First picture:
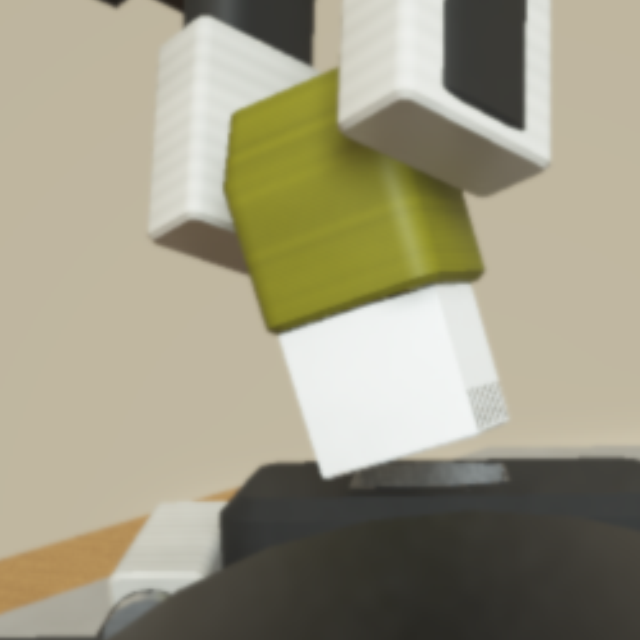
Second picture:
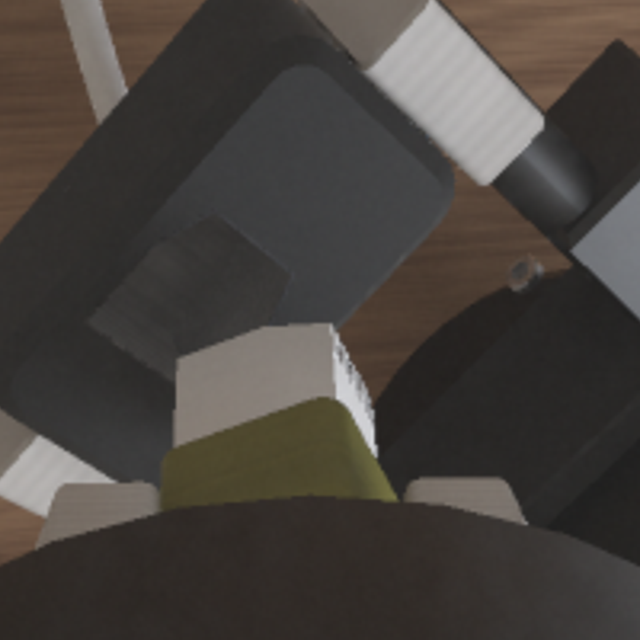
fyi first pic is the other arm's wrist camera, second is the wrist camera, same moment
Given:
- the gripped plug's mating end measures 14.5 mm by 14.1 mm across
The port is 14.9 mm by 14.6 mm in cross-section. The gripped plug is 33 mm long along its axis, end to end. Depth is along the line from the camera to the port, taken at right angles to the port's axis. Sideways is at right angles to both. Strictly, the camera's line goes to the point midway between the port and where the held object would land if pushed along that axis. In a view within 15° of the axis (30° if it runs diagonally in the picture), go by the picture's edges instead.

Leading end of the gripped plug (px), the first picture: [423, 448]
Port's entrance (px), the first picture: [430, 473]
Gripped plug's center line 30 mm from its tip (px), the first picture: [326, 126]
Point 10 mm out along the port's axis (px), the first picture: [429, 374]
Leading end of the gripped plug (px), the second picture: [280, 385]
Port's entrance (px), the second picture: [199, 304]
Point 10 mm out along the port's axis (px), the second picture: [227, 359]
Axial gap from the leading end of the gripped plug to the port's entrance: 4.1 mm
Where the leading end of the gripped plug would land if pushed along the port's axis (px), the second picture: [268, 364]
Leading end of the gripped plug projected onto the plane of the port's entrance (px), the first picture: [423, 491]

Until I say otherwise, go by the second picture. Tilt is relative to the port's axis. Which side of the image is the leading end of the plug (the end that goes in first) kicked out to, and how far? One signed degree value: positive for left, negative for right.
-17°

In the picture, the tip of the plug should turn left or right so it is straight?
left

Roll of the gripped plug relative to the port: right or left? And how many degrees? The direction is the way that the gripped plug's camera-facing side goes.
Right, 20°

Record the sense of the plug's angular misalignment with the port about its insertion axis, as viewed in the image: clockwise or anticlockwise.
clockwise

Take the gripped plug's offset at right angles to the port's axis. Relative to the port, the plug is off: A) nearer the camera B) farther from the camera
B

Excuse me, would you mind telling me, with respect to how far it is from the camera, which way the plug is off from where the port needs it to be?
Too far from the camera

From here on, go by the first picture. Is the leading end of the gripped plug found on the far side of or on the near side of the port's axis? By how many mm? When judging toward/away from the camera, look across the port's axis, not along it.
Near side, 9.9 mm

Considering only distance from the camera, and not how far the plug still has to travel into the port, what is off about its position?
It is too close to the camera
